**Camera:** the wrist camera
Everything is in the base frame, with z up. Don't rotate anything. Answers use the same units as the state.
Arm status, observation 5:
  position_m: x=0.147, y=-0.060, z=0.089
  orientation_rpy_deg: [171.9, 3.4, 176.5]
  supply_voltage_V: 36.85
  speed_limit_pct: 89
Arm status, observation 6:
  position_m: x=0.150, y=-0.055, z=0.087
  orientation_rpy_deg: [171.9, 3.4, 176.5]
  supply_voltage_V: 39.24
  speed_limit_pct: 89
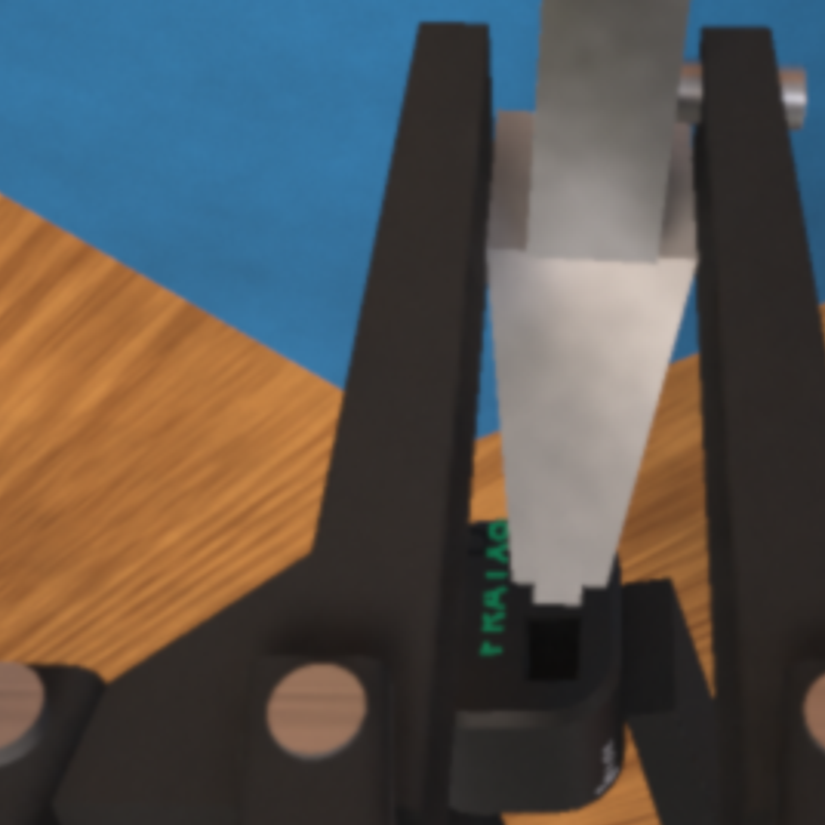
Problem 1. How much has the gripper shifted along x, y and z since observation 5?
x=0.003, y=0.005, z=-0.002
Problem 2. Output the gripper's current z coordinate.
0.087 m
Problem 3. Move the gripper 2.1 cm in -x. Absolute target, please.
x=0.129, y=-0.055, z=0.087
